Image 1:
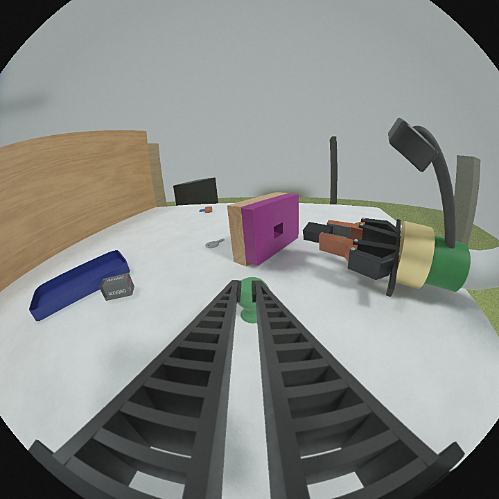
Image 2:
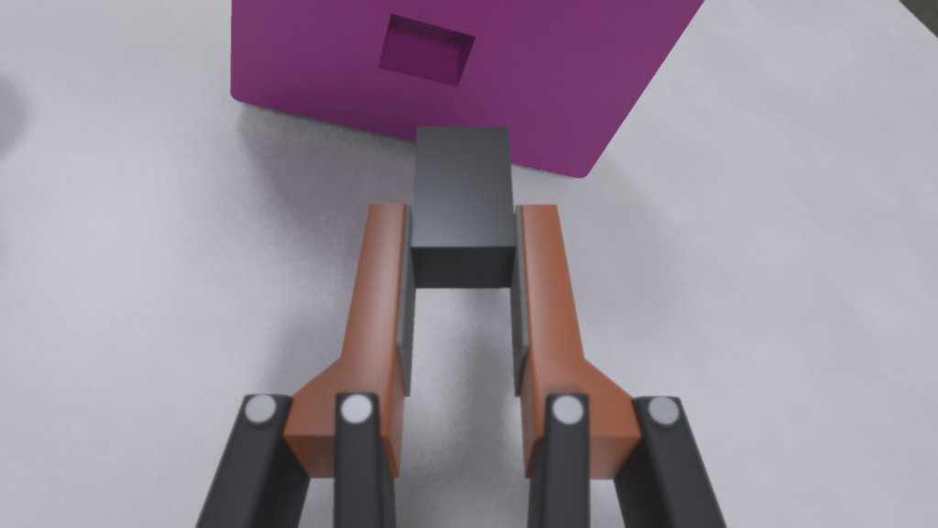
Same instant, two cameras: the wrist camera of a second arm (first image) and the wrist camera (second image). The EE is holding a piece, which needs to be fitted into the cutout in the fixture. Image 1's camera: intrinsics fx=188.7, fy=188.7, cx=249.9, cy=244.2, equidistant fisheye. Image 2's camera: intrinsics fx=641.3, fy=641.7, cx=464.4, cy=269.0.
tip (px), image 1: (306, 230)
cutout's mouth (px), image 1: (278, 230)
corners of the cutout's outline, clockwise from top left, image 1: (273, 226), (282, 222), (282, 233), (274, 238)
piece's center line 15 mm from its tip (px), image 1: (316, 232)
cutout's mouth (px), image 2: (425, 52)
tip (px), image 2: (462, 150)
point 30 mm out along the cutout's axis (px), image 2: (421, 128)
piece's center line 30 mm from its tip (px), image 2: (463, 252)
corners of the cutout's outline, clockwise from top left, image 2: (390, 13), (476, 36), (457, 87), (378, 67)
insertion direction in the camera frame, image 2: [0.00, -0.82, 0.57]
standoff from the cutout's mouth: 38.6 mm
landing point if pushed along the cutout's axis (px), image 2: (463, 49)
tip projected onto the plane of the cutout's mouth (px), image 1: (281, 225)

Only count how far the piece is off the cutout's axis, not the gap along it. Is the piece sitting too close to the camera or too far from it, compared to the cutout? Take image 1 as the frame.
Too far

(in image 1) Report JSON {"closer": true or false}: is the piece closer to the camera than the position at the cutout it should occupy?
{"closer": false}

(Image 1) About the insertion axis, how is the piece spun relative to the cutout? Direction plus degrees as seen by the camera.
CCW 17°

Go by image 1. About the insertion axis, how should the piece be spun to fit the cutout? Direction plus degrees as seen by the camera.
CW 17°

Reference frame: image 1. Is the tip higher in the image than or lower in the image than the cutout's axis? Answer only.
higher

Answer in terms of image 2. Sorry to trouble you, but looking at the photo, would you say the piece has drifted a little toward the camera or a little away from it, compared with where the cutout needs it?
toward
